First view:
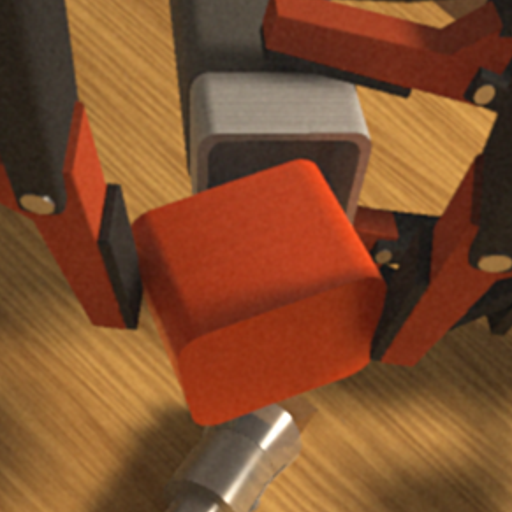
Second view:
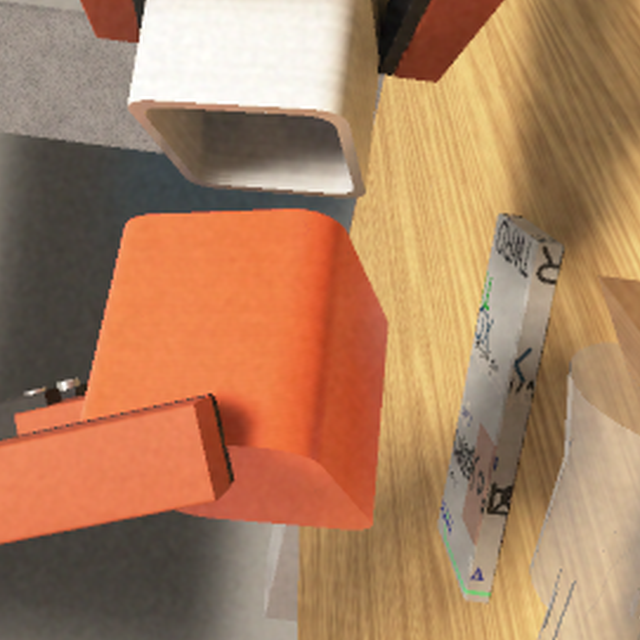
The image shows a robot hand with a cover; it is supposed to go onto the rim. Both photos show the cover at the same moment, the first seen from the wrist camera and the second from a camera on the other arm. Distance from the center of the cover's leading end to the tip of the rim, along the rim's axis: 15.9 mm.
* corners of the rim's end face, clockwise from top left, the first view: (197, 133), (376, 132), (348, 239), (196, 243)
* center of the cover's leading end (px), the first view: (228, 243)
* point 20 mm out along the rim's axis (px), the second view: (238, 287)
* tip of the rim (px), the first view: (280, 191)
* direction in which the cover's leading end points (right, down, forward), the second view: [0.15, -0.88, 0.45]
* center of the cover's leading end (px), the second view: (264, 279)

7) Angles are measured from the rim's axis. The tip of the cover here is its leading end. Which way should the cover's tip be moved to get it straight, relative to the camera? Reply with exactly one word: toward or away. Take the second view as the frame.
toward

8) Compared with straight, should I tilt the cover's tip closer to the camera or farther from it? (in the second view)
Closer to the camera.

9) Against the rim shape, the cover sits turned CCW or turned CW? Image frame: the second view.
CCW

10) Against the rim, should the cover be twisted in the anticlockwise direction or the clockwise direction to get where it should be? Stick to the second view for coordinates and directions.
clockwise
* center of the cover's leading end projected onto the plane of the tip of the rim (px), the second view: (277, 182)
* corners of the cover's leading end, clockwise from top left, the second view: (110, 214), (336, 205), (395, 334), (212, 332)

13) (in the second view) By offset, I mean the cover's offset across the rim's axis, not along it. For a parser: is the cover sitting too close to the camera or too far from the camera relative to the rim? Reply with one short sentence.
It is too far from the camera.

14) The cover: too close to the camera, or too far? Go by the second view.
Too far

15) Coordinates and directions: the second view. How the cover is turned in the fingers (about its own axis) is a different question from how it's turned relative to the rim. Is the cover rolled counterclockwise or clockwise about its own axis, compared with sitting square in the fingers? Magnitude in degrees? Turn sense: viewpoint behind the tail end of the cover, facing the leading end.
counterclockwise, 8°
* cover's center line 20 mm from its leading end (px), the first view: (261, 311)
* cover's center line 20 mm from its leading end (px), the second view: (246, 401)
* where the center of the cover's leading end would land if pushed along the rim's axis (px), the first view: (221, 195)
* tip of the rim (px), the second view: (256, 154)
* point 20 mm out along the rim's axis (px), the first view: (292, 252)

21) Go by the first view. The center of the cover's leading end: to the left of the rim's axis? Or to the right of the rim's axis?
left
